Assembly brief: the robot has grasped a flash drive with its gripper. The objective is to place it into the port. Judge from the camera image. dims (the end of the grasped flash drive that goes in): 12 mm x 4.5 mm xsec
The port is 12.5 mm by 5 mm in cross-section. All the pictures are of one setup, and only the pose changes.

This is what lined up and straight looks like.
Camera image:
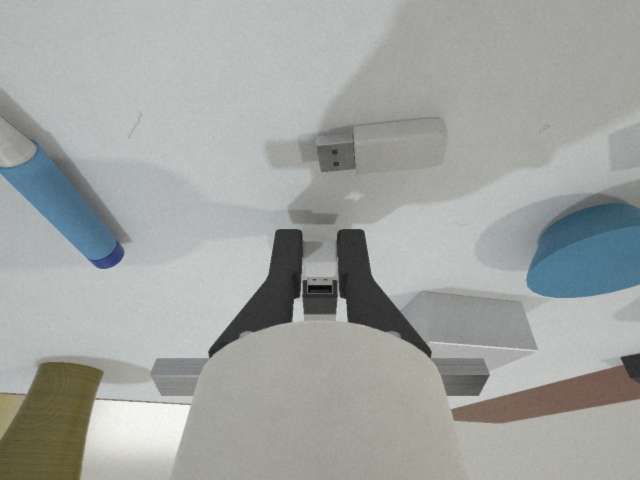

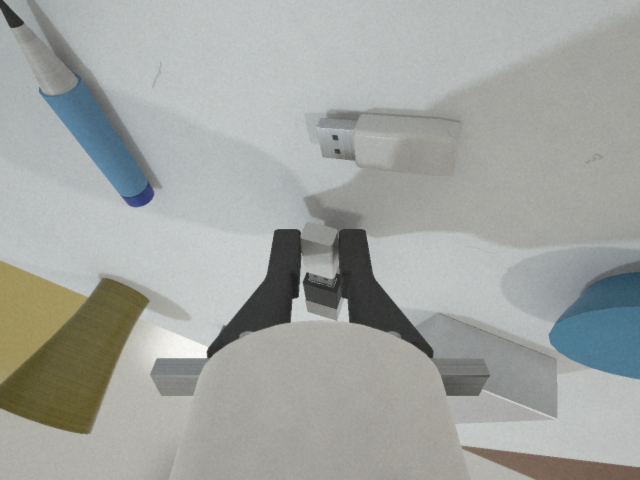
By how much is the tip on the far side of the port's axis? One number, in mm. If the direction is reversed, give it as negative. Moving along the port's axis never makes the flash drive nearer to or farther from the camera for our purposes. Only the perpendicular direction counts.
0.0

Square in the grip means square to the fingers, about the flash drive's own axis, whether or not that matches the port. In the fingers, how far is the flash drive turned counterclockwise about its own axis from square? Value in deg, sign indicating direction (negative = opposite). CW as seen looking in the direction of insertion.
-19

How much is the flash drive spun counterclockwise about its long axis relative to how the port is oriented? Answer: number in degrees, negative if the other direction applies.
0

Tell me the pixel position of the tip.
x=322, y=279

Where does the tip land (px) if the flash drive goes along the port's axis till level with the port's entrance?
x=322, y=279

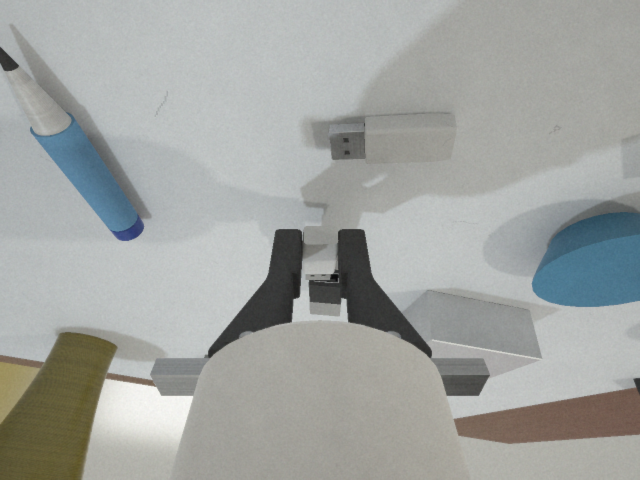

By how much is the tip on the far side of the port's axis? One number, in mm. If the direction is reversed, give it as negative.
-4.2

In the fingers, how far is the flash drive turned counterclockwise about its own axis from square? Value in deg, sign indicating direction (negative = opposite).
2

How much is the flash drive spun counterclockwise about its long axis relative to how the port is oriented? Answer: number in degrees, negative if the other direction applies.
7

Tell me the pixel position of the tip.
x=317, y=275

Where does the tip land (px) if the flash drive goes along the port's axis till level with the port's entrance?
x=317, y=284

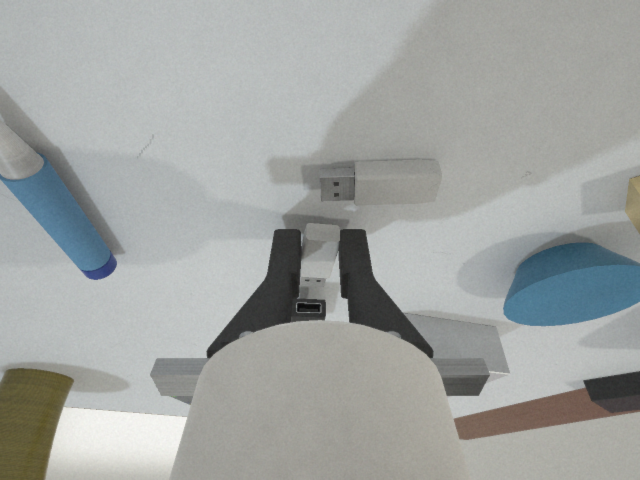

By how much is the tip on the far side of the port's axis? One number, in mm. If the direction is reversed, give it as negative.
4.3

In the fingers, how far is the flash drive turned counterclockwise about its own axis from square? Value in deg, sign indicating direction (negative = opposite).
0

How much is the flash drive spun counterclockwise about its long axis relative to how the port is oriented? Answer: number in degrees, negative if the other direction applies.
1

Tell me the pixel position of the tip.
x=311, y=282

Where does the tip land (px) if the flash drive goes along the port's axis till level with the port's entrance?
x=309, y=300

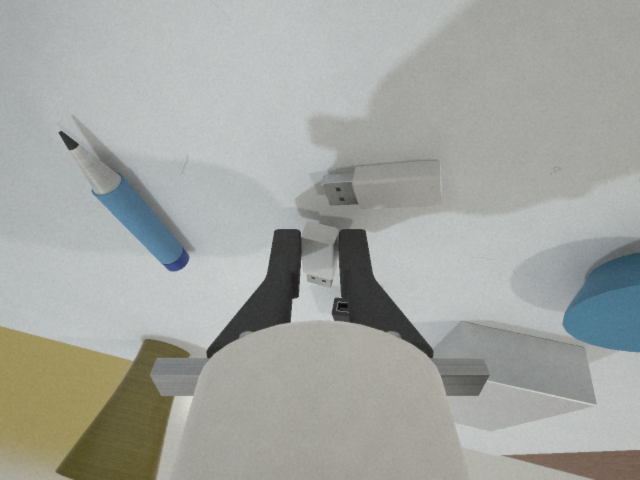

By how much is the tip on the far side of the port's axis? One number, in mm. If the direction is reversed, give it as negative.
5.0

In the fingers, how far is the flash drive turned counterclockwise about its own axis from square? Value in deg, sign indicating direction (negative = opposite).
-17

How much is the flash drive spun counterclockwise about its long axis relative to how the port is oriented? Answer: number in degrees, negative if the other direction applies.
-5

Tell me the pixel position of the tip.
x=320, y=281

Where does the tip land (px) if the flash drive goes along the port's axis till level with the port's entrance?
x=328, y=305

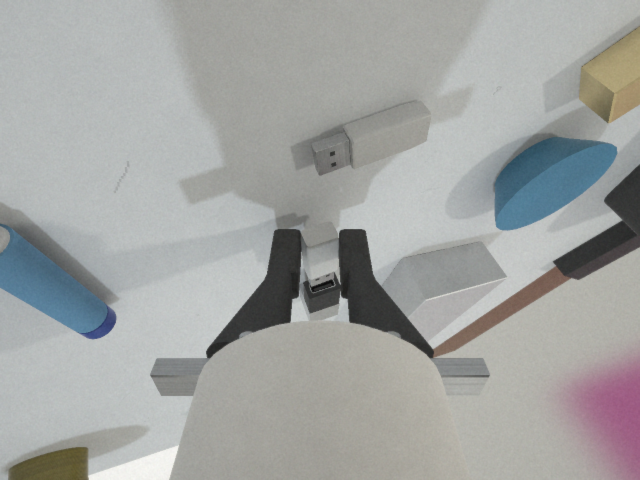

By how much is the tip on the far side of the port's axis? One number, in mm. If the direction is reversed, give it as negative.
-2.0

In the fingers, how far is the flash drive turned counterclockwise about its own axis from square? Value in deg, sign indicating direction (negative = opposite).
22

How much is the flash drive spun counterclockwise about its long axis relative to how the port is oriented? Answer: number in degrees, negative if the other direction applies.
2

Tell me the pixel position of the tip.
x=320, y=278

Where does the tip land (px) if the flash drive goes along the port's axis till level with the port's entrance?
x=320, y=288

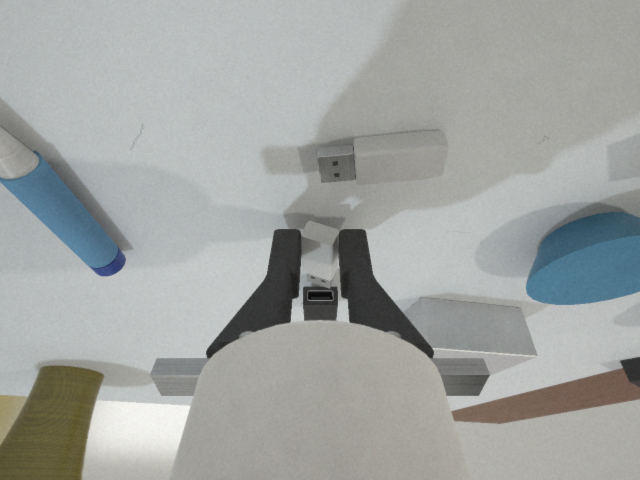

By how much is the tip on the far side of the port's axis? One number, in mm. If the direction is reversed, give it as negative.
2.5

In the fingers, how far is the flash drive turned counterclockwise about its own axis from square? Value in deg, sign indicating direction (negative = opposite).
-21

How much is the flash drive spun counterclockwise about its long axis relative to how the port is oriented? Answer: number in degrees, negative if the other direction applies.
-21

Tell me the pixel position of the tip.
x=319, y=281

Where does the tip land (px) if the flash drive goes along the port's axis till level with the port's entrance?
x=319, y=291
